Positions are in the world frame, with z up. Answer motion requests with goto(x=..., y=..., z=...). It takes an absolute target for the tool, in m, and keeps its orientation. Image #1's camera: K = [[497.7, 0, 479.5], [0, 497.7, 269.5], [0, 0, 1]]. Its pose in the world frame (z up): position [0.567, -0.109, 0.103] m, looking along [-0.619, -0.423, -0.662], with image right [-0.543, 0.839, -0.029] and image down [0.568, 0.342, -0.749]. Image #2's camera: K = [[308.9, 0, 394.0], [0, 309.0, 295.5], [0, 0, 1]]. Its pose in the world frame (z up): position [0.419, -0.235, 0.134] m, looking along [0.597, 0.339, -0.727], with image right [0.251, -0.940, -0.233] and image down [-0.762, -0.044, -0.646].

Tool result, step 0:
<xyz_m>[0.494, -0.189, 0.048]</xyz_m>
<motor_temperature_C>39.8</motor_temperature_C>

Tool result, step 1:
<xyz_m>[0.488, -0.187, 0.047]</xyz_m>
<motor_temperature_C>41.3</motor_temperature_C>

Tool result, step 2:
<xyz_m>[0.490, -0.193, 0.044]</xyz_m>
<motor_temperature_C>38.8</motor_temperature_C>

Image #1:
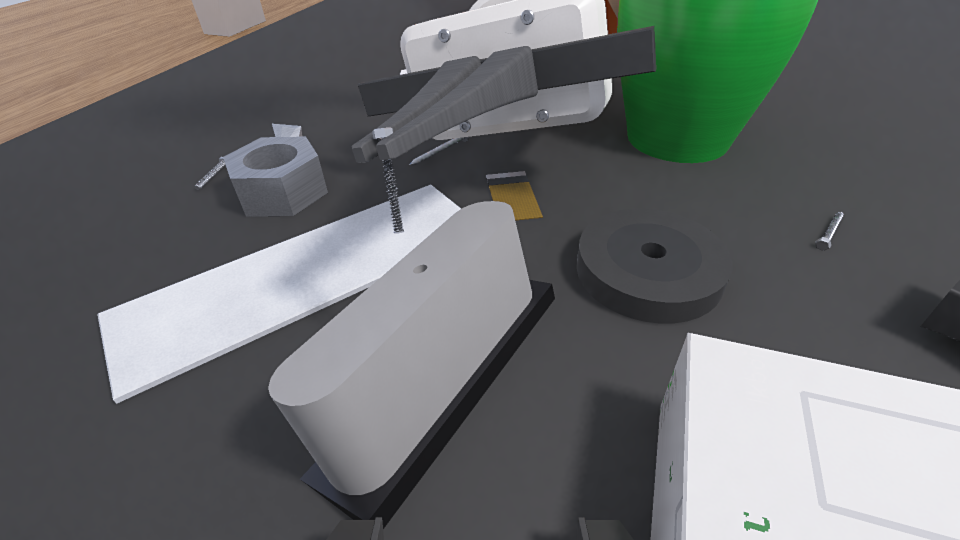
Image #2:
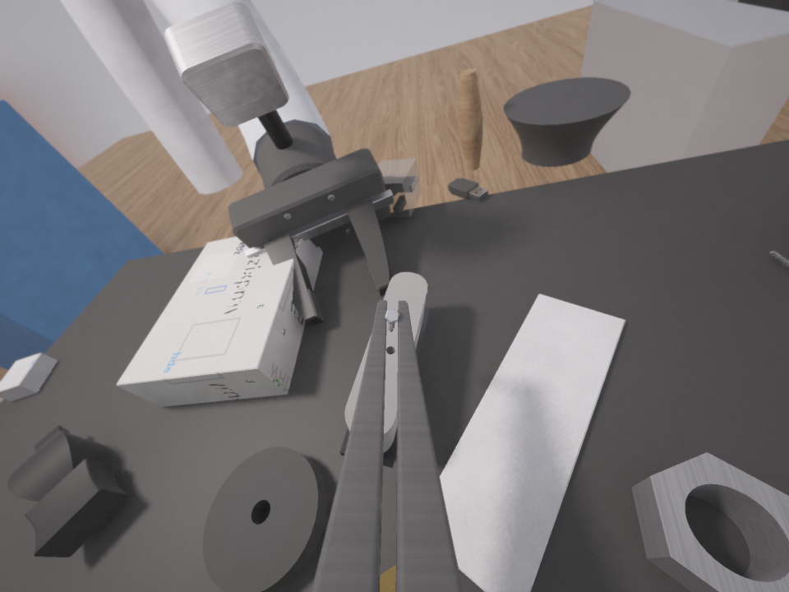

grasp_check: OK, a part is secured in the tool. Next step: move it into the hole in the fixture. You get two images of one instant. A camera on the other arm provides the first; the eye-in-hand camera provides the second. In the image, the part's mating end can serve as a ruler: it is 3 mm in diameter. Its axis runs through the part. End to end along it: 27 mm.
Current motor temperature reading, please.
38.8 C

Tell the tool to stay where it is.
goto(x=0.490, y=-0.193, z=0.044)

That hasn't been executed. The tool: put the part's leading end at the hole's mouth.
goto(x=0.487, y=-0.190, z=0.030)

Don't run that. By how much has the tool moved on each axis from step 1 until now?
[0.002, -0.006, -0.003]
